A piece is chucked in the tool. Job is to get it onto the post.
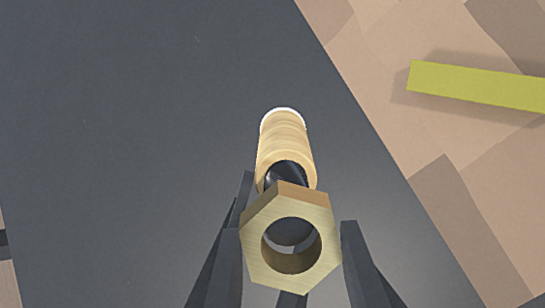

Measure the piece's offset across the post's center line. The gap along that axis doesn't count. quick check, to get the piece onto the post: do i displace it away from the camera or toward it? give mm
toward the camera, 1.0 mm
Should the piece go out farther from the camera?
No
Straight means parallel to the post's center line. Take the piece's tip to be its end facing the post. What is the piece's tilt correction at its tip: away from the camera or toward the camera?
The tip needs 3° away from the camera.
